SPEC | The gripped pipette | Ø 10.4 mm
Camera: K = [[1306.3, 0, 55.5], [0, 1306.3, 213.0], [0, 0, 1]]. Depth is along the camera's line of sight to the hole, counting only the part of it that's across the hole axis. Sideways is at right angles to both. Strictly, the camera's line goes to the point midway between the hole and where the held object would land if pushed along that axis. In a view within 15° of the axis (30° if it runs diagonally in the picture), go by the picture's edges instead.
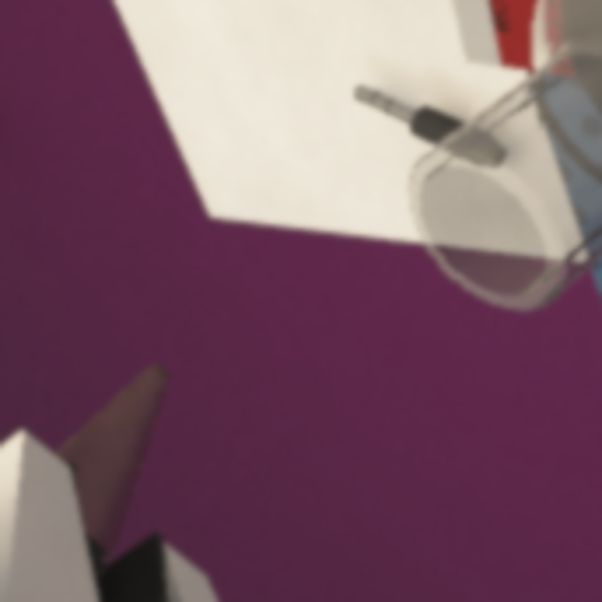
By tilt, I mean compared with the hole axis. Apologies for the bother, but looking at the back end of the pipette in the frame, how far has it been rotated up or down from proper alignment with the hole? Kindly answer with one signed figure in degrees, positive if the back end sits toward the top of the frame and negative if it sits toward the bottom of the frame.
-19°
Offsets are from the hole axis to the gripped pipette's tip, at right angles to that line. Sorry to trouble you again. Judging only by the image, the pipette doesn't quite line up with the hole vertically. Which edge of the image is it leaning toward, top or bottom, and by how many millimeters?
Top, 8 mm
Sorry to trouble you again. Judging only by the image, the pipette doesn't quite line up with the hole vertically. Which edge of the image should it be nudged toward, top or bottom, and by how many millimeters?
Bottom, 8 mm
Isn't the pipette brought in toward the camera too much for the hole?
No
